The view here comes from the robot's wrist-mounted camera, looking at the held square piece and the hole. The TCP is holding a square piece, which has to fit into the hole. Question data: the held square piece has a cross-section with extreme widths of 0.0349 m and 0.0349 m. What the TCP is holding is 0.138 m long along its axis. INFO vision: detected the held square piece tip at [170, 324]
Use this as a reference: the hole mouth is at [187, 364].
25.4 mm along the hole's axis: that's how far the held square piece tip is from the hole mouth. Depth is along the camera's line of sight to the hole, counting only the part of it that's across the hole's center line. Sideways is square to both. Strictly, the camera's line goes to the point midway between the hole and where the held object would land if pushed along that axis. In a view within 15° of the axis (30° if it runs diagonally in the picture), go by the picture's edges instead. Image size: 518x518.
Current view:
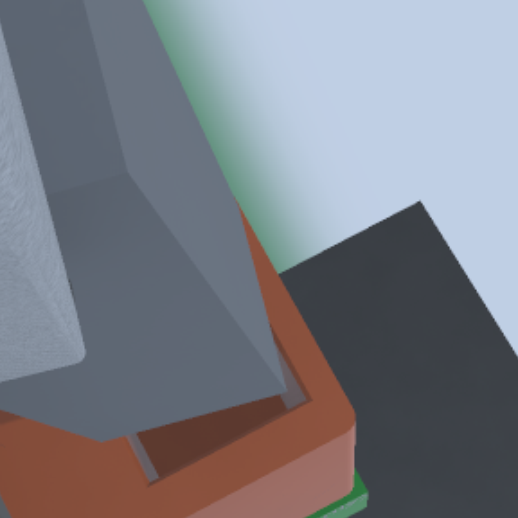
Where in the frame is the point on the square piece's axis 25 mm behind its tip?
[143, 298]

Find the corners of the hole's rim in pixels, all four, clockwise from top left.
[70, 331], [224, 251], [306, 398], [149, 481]

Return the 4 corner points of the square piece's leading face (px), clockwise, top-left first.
[54, 257], [238, 206], [287, 392], [101, 442]

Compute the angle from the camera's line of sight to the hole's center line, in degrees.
17.7

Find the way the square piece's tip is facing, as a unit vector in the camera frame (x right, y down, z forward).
[0.06, 0.03, 1.00]

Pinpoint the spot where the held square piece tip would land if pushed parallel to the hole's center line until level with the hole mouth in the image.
[187, 363]

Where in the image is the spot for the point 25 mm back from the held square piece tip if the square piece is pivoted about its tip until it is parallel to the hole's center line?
[148, 276]

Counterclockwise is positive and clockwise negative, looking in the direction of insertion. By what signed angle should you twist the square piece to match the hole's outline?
+13.8°

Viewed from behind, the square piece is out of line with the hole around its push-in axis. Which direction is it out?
Clockwise

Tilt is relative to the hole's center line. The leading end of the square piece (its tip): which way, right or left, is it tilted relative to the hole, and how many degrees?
Right, 5.3°

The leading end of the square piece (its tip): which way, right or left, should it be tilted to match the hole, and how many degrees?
Left, 5.3°

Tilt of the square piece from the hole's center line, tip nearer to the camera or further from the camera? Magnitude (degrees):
7.0 degrees further

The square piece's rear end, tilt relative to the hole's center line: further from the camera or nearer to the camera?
Nearer
